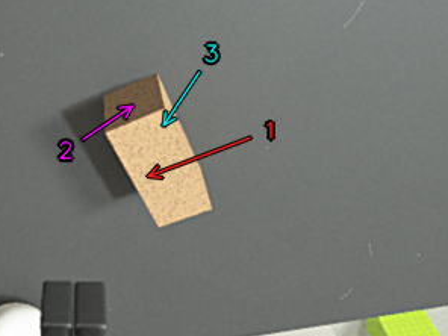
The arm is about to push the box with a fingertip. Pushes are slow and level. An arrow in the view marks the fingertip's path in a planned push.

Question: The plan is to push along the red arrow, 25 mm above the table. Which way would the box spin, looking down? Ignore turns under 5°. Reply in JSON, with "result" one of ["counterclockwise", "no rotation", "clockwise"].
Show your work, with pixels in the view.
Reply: The push goes from [250, 137] to [148, 176].
In the view, it goes mostly left.
The center of mass is at [157, 152]. Projected to the push's height, it's at [158, 157].
The push's line passes below the center of mass.
Pushing left, below the center of mass, turns it clockwise.
Answer: {"result": "clockwise"}
